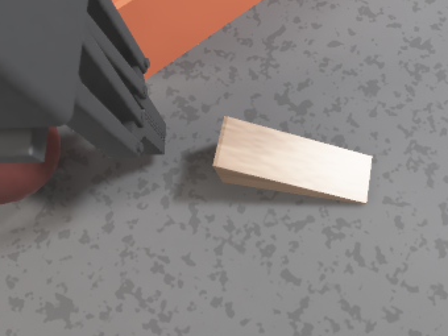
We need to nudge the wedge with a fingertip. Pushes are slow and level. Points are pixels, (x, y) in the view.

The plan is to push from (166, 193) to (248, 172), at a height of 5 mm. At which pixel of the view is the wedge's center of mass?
(278, 161)

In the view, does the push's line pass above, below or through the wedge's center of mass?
Through it

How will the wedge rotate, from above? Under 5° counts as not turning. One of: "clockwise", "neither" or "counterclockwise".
neither
